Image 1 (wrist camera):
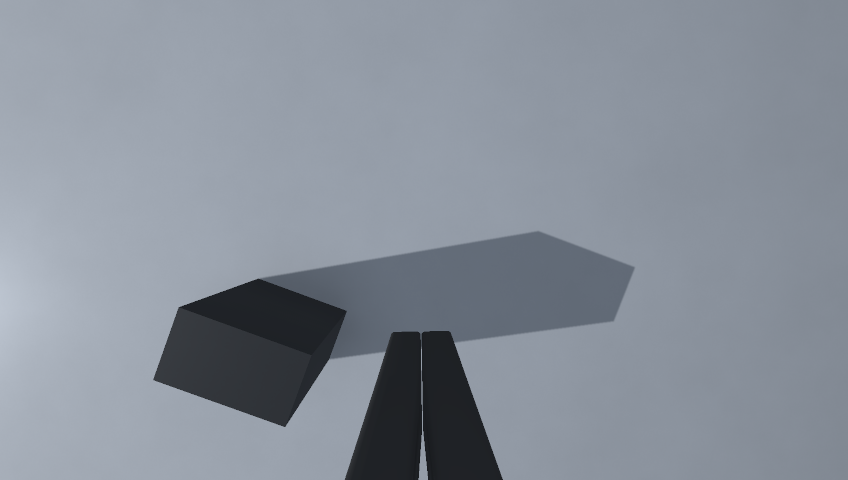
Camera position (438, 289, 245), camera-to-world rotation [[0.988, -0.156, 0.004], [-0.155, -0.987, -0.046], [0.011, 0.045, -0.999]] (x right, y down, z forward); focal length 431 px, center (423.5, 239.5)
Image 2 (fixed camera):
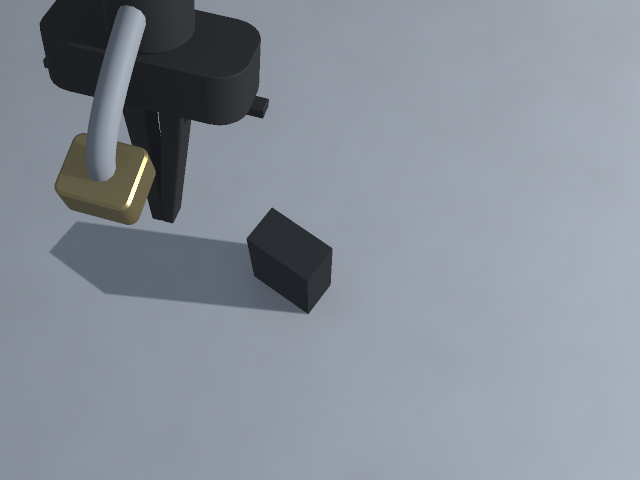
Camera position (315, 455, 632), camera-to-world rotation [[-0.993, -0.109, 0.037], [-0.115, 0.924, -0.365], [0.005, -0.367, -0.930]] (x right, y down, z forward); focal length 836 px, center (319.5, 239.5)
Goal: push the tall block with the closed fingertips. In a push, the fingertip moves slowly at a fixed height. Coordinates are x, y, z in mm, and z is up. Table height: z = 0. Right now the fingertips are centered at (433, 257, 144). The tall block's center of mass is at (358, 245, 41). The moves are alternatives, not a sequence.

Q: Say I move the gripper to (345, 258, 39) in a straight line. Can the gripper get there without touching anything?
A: No

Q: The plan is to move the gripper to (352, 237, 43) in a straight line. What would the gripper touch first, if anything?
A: The tall block

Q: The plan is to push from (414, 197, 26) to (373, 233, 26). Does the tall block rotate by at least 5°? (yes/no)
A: no

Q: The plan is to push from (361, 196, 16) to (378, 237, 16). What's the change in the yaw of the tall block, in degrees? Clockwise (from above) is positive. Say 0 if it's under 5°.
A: -36

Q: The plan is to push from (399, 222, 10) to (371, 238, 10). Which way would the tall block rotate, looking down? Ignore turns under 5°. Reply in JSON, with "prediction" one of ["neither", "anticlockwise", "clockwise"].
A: {"prediction": "neither"}

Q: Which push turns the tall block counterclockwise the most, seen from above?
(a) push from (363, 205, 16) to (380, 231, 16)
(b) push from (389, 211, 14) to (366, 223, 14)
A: (a)
